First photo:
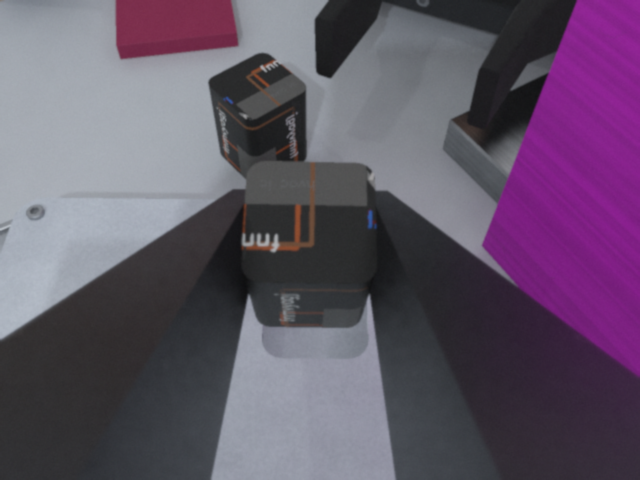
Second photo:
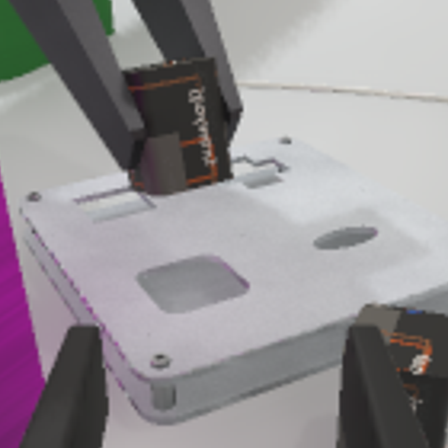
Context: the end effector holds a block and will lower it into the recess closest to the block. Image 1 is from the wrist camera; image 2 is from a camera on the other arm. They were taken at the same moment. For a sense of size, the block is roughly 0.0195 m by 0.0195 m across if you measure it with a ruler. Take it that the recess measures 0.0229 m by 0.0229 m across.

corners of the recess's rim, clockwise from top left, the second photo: (130, 274), (213, 251), (257, 290), (168, 318)
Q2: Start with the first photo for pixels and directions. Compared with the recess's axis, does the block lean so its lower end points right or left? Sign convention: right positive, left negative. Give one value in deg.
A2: 0
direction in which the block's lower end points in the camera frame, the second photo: [0.15, 0.92, 0.37]
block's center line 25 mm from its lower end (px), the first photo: (310, 222)
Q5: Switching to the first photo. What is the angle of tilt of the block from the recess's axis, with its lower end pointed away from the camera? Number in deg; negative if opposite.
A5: 13
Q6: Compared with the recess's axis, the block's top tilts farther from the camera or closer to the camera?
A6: closer
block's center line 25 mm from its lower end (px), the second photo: (161, 69)
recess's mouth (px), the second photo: (192, 282)
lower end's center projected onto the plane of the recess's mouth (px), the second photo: (187, 271)
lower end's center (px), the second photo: (180, 183)
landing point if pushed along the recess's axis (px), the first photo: (309, 332)
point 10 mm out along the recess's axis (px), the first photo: (315, 287)
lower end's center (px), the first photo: (309, 276)
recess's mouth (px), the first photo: (315, 310)
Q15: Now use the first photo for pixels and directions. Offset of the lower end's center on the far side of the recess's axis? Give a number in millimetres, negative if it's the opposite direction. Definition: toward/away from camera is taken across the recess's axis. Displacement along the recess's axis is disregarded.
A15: -5.4
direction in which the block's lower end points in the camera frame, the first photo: [-0.02, 0.37, 0.93]
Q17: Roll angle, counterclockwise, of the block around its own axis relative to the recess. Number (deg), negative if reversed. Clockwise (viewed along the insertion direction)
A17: 0
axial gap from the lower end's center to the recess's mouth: 23.2 mm
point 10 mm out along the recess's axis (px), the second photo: (189, 245)
